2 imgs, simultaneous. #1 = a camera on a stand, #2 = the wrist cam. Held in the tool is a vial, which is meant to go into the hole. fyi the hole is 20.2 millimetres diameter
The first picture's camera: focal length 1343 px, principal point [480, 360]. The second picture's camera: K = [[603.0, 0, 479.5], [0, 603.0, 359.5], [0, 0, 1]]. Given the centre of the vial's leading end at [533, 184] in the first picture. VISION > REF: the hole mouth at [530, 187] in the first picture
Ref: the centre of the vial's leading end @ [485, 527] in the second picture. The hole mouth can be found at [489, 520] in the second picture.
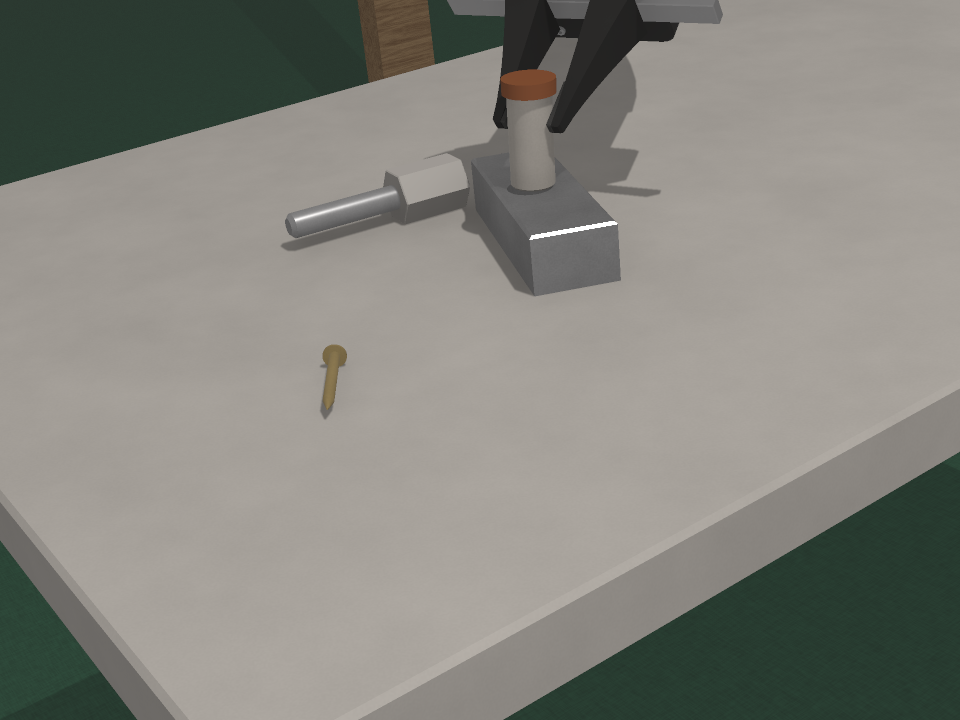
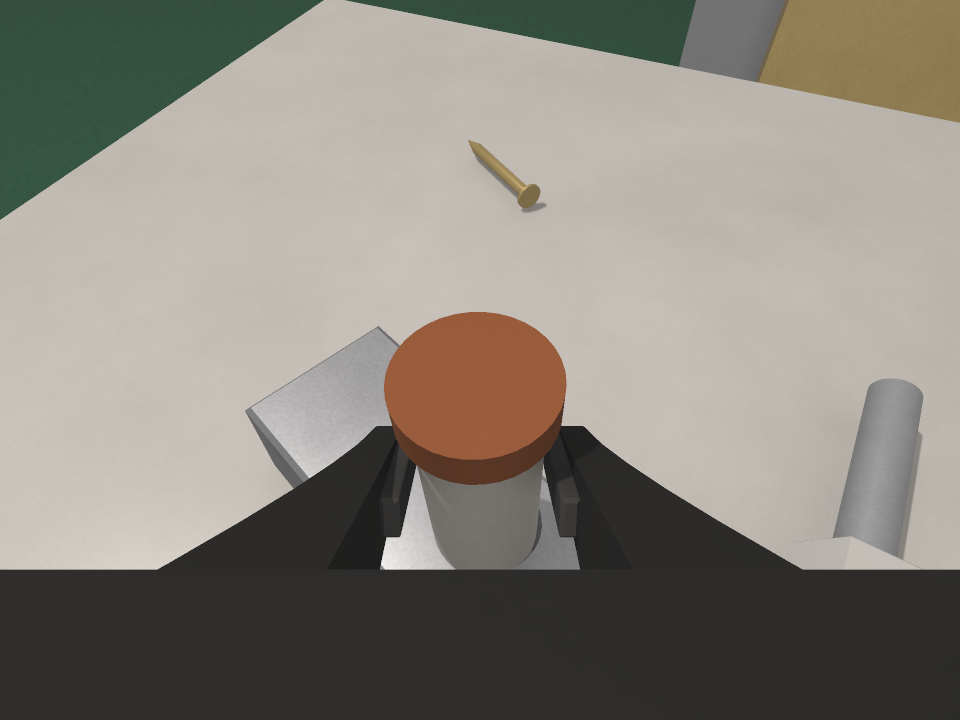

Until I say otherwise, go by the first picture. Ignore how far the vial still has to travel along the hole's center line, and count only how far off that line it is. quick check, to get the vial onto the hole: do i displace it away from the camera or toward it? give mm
toward the camera, 1 mm
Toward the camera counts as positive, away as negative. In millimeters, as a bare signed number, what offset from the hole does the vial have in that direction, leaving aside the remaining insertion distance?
-1
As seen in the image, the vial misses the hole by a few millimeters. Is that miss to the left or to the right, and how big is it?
To the right, 2 mm
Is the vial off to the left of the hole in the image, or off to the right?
It's off to the right.
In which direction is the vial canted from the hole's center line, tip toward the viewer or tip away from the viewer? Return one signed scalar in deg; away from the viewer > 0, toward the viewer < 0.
1
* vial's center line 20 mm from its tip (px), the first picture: [531, 140]
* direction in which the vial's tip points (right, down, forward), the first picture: [0.06, 0.88, 0.47]
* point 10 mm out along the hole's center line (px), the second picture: [490, 498]
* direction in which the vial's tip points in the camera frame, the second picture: [0.03, 0.62, 0.79]
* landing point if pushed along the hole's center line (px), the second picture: [485, 528]
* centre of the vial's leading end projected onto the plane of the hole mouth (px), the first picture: [533, 186]
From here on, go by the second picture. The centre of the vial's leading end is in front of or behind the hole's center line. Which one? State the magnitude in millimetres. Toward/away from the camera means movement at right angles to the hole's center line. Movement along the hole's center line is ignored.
in front, 2 mm
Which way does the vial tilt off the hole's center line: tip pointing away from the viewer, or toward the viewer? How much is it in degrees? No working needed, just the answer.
0°
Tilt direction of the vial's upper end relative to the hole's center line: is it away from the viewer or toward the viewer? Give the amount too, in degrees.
0°
